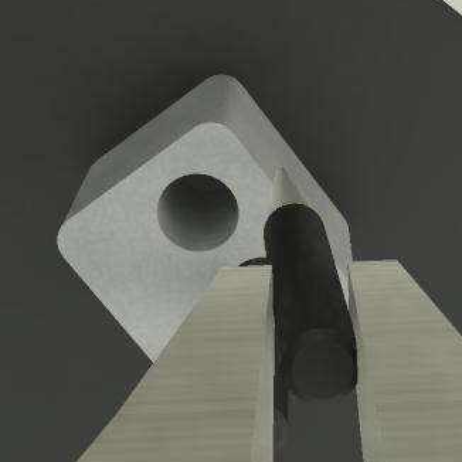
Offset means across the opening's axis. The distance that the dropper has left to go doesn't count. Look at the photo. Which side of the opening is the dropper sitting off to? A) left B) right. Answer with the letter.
B

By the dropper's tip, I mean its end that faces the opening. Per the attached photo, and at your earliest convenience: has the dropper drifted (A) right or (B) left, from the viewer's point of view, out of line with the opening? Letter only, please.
A

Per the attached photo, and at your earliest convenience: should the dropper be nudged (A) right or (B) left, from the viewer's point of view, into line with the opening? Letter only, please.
B

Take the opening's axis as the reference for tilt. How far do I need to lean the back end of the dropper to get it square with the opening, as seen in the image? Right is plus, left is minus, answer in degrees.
-3°

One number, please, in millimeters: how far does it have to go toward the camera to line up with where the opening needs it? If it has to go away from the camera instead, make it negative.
-9.1 mm

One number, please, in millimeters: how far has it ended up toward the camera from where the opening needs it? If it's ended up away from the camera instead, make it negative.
+9.1 mm

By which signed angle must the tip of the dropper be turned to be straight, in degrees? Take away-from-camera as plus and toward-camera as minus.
-3°

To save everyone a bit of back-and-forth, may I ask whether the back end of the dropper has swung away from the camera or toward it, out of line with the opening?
Toward

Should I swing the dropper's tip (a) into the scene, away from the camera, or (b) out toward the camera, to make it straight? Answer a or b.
b
